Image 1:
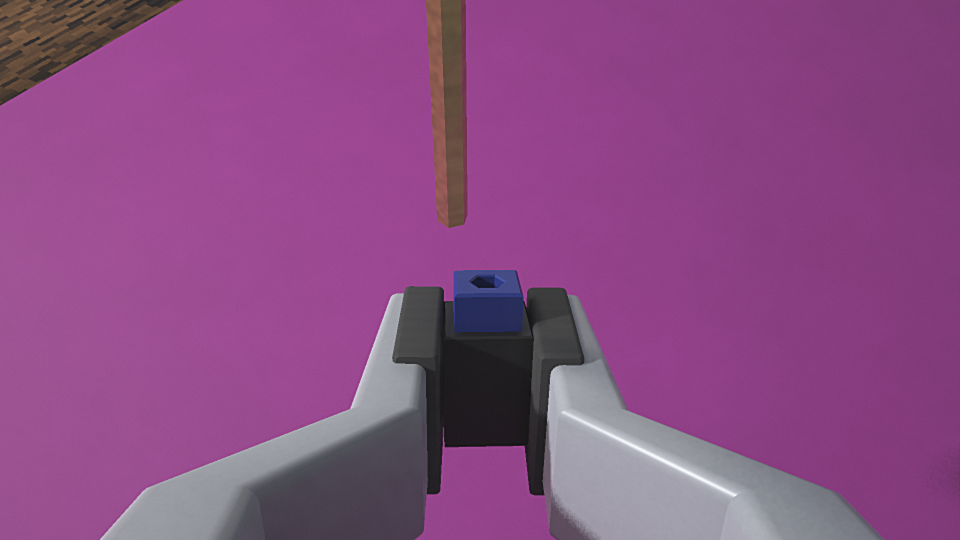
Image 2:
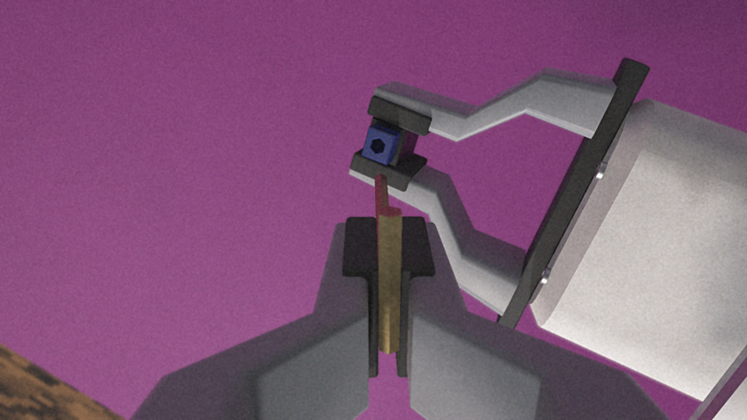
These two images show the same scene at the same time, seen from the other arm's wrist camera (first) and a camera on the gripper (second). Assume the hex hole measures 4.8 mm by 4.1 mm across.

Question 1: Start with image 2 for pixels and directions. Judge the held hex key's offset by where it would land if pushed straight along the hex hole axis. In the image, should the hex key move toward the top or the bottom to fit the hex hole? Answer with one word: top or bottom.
top
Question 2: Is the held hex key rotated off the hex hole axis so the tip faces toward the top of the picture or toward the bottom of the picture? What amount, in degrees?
up, 7.7 deg
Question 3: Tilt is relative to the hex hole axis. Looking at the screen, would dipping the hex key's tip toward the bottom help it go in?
Yes
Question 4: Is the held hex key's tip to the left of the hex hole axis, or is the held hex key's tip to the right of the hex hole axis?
right
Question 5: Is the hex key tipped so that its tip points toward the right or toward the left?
Its tip points toward the left.
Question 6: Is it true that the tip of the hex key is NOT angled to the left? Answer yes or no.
no
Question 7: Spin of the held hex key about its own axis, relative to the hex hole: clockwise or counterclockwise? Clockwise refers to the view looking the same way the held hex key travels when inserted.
counterclockwise
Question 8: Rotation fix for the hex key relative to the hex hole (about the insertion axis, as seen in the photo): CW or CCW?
CW
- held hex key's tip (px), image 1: x=452, y=219
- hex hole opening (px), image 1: x=487, y=281
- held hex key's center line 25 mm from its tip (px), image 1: x=446, y=28
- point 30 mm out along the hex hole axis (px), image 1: x=492, y=57
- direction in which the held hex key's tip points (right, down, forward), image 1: [0.00, 0.69, 0.72]
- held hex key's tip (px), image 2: x=380, y=179
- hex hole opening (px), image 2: x=377, y=145
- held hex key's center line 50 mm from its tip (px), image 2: x=385, y=280
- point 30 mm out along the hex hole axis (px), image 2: x=334, y=169
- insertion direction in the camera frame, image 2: [0.37, -0.30, 0.88]
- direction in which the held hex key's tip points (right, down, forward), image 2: [0.00, -0.44, 0.90]
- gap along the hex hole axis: 11.6 mm
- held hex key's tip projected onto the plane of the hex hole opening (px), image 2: x=394, y=169
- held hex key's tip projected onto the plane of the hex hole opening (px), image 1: x=452, y=303
